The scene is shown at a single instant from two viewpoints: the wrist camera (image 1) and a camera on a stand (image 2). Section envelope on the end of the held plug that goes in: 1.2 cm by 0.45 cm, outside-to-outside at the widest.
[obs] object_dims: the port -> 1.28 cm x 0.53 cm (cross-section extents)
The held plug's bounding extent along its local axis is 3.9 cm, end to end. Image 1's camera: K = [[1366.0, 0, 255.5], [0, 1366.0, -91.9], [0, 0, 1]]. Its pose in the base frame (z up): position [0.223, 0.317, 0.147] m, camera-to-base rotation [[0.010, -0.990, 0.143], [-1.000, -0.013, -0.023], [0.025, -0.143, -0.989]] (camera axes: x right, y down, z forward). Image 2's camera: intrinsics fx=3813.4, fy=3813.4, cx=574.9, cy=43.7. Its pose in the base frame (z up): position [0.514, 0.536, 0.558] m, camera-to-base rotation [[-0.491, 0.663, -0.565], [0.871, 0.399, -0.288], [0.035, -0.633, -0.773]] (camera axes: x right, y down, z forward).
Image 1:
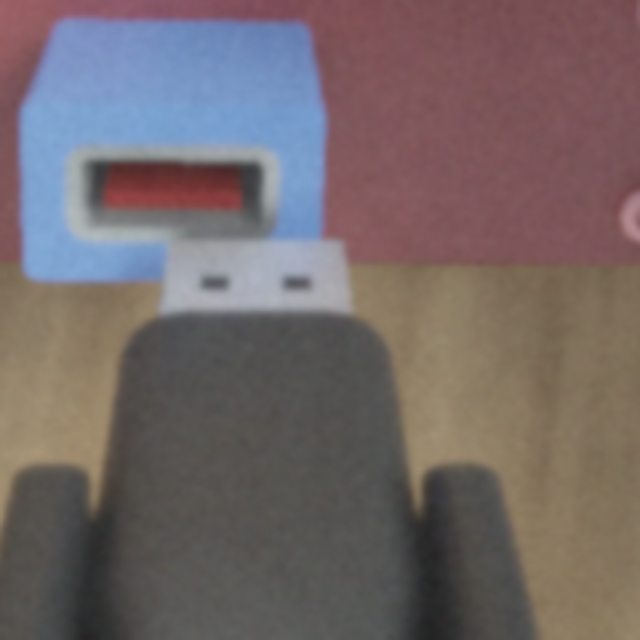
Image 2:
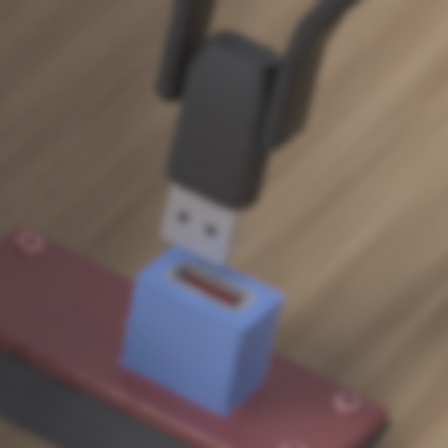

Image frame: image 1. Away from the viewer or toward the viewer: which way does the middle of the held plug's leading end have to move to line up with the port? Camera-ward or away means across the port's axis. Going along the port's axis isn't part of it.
Toward
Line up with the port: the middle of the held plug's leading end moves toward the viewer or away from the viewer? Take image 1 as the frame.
Toward
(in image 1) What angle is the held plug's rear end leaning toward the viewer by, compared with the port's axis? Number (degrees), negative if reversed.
-2
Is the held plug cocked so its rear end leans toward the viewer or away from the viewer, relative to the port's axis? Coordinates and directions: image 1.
Away
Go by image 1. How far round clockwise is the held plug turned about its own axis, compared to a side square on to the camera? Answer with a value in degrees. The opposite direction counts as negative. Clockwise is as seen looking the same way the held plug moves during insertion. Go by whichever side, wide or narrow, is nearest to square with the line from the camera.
0
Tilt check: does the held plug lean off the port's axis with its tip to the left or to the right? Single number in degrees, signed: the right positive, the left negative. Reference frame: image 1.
1
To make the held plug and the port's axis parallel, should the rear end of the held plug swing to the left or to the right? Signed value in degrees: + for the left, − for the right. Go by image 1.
-1
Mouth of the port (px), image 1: [172, 193]
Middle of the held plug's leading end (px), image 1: [256, 268]
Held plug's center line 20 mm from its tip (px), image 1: [256, 460]
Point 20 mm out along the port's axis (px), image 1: [158, 353]
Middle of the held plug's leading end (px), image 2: [197, 246]
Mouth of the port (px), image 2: [210, 286]
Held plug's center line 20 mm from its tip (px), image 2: [221, 146]
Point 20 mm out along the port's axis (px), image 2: [232, 185]
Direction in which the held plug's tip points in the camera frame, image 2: [-0.25, 0.84, 0.48]
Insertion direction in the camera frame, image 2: [-0.22, 0.84, 0.50]
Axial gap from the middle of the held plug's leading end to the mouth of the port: 3 mm
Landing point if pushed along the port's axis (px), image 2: [194, 260]
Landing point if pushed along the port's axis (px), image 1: [255, 249]
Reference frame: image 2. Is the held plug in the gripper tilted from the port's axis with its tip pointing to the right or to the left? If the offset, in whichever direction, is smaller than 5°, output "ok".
ok
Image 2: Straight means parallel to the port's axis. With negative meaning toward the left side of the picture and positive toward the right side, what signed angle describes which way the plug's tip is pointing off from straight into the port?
-2°
